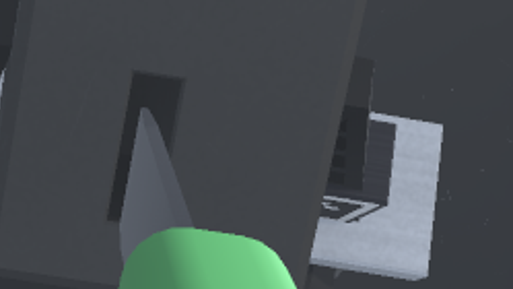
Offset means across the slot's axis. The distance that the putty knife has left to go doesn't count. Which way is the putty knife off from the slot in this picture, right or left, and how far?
Left, 1.7 mm
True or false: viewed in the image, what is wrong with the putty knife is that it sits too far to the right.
False
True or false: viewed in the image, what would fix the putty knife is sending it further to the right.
True
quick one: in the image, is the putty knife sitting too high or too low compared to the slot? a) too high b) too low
a
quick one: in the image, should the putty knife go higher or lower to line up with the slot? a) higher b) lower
b
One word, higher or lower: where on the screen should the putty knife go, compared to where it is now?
lower
